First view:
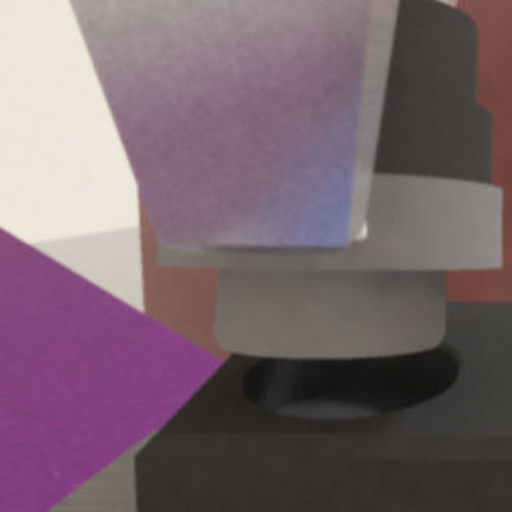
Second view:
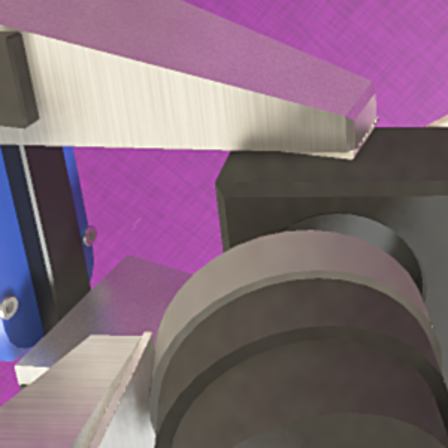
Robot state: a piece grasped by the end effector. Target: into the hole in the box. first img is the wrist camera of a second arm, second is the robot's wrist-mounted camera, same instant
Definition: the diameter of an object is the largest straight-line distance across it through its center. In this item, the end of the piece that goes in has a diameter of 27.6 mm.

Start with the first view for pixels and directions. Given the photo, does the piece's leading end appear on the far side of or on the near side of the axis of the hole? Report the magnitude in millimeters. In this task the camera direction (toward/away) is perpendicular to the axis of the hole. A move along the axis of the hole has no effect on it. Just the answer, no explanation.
near side, 7.4 mm
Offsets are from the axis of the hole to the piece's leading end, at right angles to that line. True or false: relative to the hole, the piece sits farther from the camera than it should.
False
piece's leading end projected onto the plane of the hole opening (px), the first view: (333, 391)
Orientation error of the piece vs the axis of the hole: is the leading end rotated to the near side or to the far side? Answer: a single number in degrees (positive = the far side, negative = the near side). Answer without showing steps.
-13
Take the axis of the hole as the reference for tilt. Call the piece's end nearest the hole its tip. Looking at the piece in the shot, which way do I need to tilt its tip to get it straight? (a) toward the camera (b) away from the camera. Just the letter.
b
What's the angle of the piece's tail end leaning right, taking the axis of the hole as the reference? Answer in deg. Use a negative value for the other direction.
3
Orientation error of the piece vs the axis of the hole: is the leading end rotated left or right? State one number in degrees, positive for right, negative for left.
-3
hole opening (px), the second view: (340, 287)
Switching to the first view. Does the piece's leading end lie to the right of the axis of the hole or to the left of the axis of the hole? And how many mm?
left, 2.5 mm
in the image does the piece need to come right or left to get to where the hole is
right
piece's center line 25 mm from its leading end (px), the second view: (306, 427)
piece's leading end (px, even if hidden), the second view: (290, 306)
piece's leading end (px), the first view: (332, 342)
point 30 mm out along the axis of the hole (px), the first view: (349, 145)
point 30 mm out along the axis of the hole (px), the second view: (322, 427)
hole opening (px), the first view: (353, 366)
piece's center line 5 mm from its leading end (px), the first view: (334, 301)
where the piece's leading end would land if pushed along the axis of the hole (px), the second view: (295, 283)
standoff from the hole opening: 6.3 mm
